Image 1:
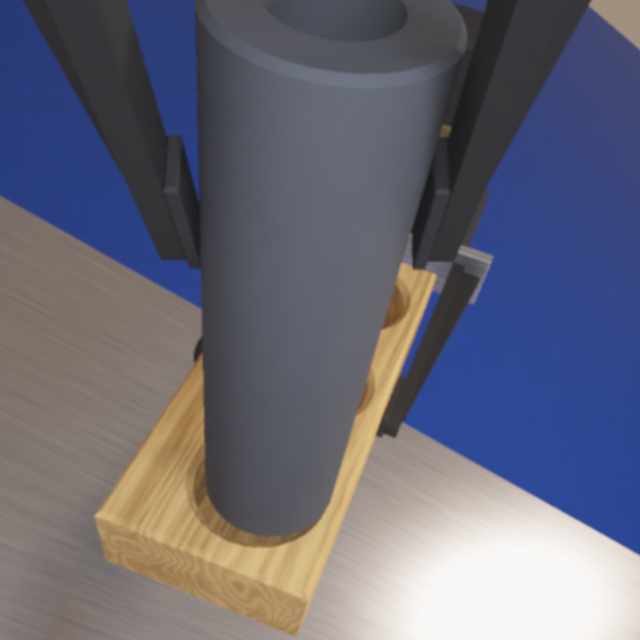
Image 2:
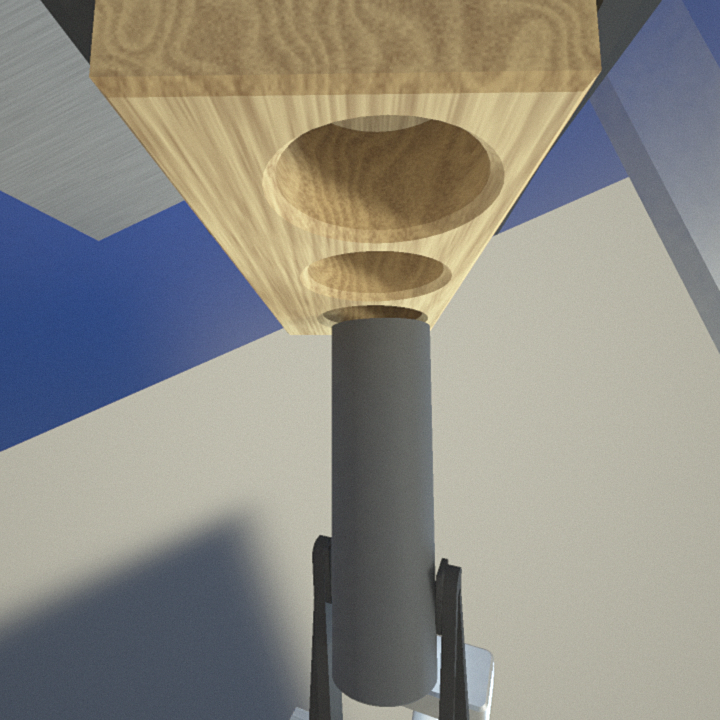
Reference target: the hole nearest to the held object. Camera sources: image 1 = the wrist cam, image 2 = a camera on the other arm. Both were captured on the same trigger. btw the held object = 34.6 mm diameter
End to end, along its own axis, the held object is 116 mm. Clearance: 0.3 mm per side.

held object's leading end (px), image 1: x=270, y=478
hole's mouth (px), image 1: x=258, y=483
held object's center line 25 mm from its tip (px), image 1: x=277, y=424
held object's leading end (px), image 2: x=380, y=327
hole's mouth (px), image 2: x=372, y=320
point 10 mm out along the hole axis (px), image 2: x=372, y=347
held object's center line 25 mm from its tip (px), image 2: x=381, y=398
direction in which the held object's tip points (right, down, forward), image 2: [-0.01, -1.00, 0.09]
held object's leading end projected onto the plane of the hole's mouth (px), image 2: x=380, y=319
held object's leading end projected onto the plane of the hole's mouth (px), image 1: x=269, y=484
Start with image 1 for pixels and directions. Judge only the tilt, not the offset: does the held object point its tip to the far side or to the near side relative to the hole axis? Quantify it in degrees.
2° to the far side
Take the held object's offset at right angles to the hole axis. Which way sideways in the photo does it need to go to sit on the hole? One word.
left
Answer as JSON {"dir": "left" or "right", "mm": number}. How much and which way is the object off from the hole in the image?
{"dir": "right", "mm": 3}
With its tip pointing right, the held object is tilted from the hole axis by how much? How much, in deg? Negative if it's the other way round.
0
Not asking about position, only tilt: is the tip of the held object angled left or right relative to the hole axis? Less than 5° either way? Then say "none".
none
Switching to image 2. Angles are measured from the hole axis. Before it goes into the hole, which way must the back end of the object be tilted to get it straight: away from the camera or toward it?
The back end must be tilted 2° toward the camera.
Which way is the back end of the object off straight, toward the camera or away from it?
Away from the camera, by 2°.
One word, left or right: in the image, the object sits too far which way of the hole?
right
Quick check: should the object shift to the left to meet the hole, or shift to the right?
It should shift to the left.
